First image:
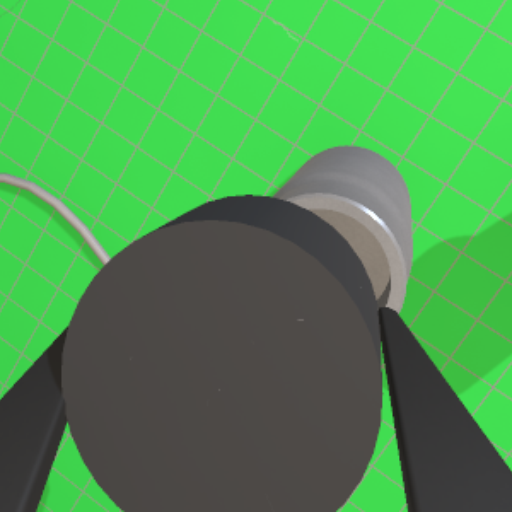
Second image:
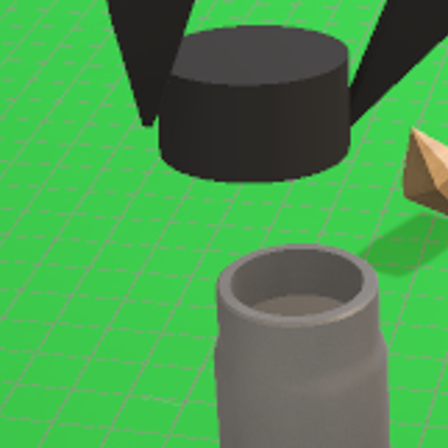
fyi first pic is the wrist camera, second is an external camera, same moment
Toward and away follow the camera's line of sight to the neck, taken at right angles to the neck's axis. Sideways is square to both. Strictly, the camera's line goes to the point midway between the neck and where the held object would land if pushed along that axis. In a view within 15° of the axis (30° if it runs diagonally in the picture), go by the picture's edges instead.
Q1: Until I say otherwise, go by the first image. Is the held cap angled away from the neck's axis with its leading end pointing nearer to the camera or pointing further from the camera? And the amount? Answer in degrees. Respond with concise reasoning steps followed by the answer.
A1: Leading end at (251, 321)
20 mm back along its center line: (223, 370)
If it were straight, that would be at (216, 380)
The difference has a component of 12.2 px nearer to the camera
At about 5.99 px/mm, that's 12.2 / 5.99 = 2.0 mm
Its tail end leans asin(2.0 / 20) = 6° that way, so its leading end points further from the camera
Answer: Further, 6 degrees
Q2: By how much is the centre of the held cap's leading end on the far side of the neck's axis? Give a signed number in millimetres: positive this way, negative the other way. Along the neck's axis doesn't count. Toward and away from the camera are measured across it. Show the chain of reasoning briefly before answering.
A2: The first image: leading end at (251, 321), neck at (321, 276)
The second image: leading end at (254, 149), neck at (296, 281)
Let g be the gap along the axis, d the offset away from the first image's camera, and s the offset to the right in the first image
s ≈ -9.2 mm
In the first image it looks 12.6 mm out along the axis: 0.39 g + 0.92 d + 0.07 s = 12.6
In the second image it looks 33.3 mm out along the axis: 0.87 g - 0.49 d - 0.07 s = 33.3
Solving: g = 36.8 mm, d = -1.2 mm
Answer: -1.2
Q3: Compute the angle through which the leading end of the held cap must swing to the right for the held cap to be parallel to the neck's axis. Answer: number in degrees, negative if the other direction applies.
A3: 1
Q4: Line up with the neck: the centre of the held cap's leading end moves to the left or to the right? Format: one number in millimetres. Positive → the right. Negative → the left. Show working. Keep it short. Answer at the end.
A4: Leading end at (251, 321), neck at (321, 276)
Gap along the axis ≈ 37.0 mm
Pushed straight on, it lands at (290, 255)
Its miss has a component of 36.9 px to the left
Scale that way ≈ 4.03 px/mm
Offset = 36.9 / 4.03 = 9.2 mm
Answer: 9.2
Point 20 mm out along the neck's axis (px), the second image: (293, 212)
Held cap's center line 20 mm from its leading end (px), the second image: (252, 72)
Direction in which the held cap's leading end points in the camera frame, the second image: [0.05, 0.94, 0.34]
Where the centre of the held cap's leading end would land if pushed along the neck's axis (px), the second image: (261, 278)
